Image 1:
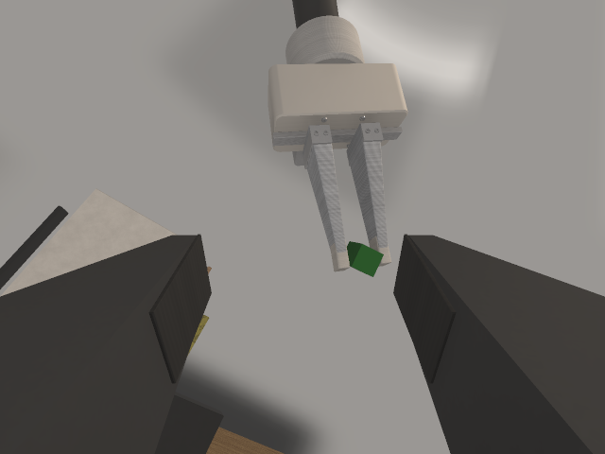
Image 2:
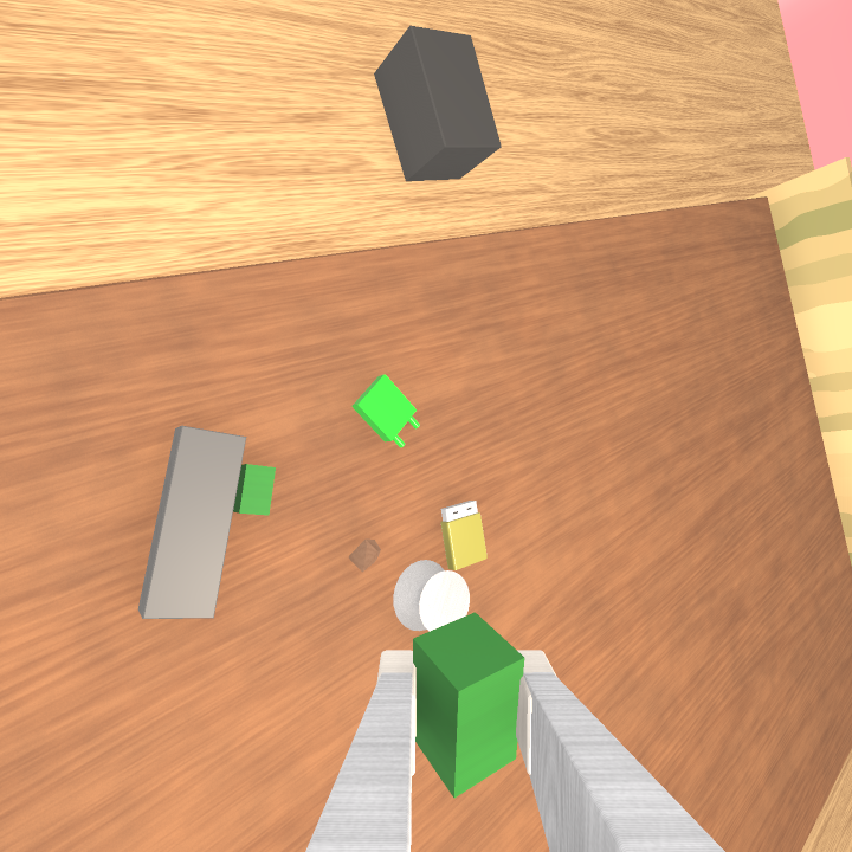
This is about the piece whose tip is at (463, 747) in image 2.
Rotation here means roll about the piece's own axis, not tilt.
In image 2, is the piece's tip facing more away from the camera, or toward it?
away
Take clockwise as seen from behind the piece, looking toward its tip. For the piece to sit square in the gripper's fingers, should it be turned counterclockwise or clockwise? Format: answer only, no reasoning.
clockwise
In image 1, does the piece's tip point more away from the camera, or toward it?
toward
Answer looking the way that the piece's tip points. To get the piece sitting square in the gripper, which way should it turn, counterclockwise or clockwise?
clockwise
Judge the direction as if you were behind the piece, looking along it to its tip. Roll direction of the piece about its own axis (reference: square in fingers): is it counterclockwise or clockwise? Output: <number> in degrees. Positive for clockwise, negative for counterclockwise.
-31
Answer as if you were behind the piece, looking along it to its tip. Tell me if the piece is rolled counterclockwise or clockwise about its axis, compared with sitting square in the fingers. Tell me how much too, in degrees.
counterclockwise, 31°
